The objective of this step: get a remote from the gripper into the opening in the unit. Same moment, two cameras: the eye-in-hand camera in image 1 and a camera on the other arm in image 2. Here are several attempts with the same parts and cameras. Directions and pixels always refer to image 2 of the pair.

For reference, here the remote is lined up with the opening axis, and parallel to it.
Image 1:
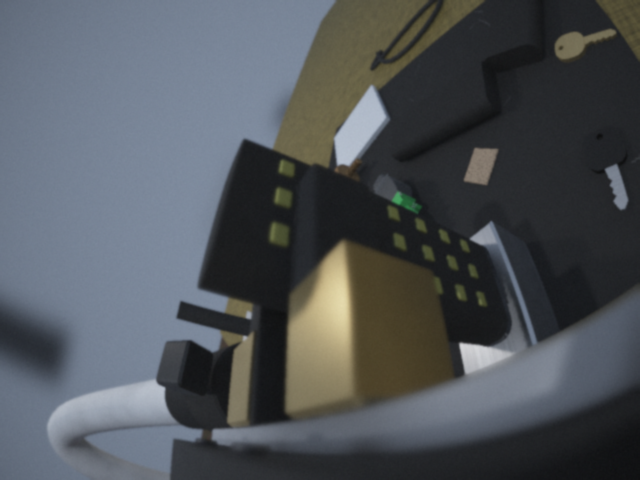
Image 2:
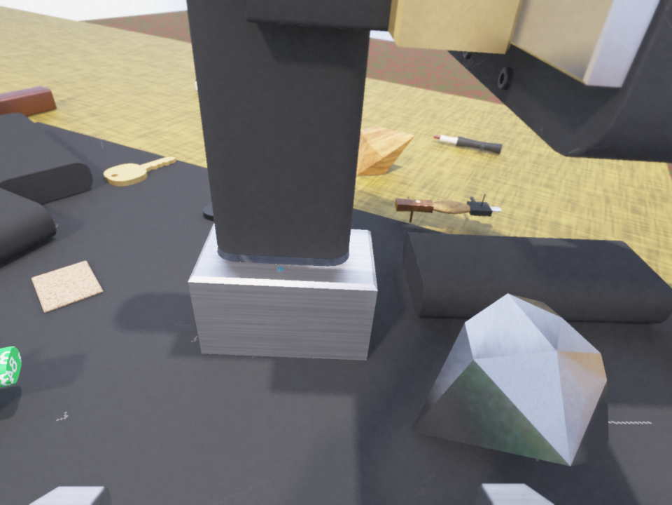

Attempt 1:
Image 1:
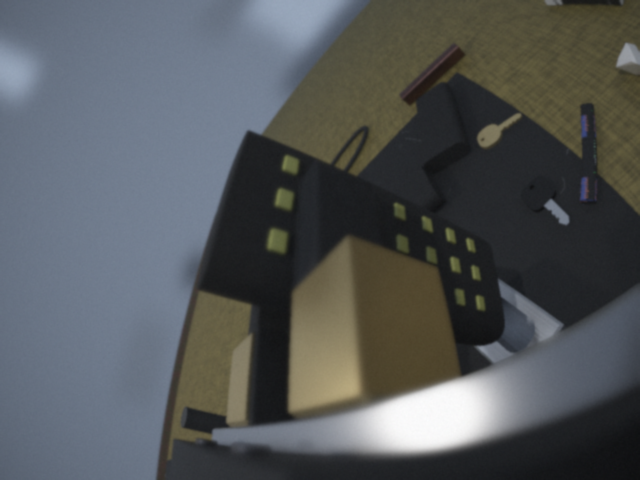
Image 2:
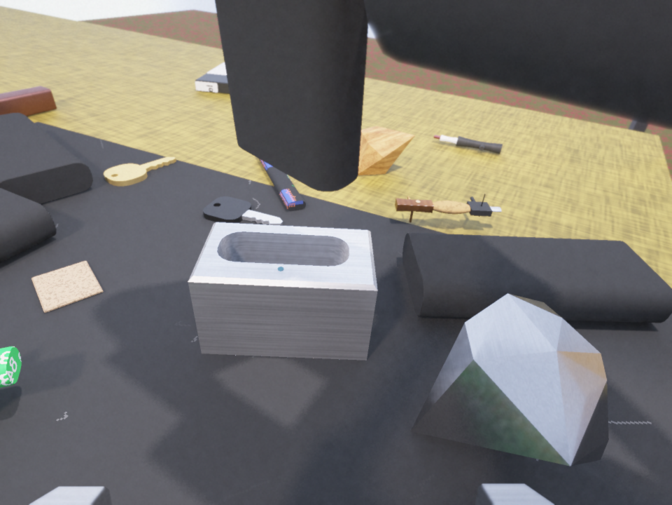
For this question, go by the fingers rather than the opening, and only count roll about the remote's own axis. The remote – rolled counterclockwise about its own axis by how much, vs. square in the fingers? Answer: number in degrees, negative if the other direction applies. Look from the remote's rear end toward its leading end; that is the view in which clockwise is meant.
-8.9

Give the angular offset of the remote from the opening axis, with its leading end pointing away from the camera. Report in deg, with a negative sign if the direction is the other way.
8.2
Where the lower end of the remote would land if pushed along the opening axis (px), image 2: x=294, y=238
